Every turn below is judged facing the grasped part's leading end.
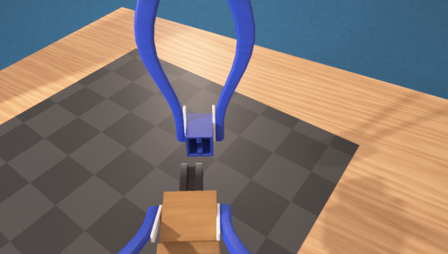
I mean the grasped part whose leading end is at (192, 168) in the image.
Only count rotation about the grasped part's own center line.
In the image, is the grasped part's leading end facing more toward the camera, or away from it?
away
